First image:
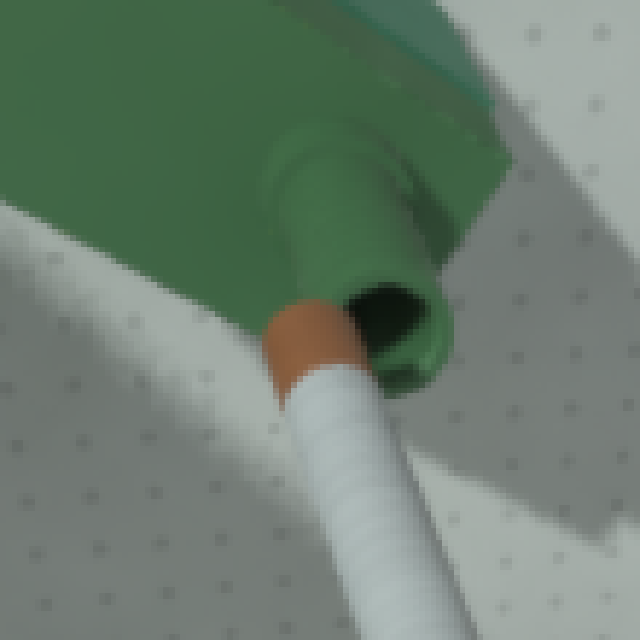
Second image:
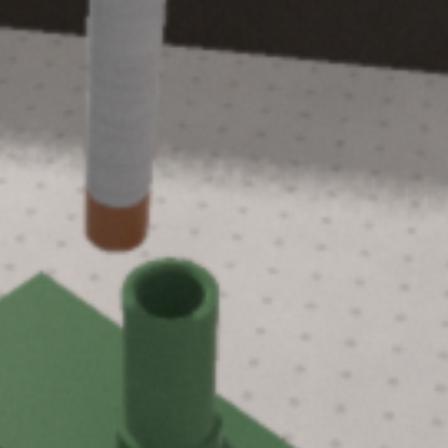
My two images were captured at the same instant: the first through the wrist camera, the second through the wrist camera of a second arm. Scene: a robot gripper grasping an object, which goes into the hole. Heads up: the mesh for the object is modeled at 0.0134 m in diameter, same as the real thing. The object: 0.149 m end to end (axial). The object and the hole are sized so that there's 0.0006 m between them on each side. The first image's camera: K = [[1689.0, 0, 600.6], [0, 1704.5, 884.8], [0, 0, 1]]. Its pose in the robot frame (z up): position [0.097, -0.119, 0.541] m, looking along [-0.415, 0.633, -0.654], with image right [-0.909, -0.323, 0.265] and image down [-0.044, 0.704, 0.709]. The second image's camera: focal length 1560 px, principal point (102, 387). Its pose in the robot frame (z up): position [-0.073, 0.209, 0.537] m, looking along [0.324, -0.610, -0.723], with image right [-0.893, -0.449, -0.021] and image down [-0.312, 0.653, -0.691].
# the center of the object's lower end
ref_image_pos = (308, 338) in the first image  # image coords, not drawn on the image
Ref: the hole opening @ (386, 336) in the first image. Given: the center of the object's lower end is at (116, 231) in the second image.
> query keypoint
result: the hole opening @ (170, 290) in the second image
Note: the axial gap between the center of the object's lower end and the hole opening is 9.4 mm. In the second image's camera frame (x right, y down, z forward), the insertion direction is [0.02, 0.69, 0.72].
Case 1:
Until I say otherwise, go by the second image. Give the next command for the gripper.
Tilt the object's back end 3° to the left and 8° away from the viewer, pivoting on its leading end. Shift the object 11.3 mm to the right and 7.9 mm toward the viewer. Then guide it straight in.
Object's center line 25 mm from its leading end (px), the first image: (352, 457)
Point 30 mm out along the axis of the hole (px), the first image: (427, 448)
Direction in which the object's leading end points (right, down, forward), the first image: [-0.32, -0.78, 0.53]
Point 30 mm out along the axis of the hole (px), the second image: (171, 176)
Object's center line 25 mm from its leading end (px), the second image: (120, 146)
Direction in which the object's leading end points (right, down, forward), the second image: [-0.02, 0.58, 0.82]
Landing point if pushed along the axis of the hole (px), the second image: (116, 265)
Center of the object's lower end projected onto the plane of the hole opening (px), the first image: (298, 305)
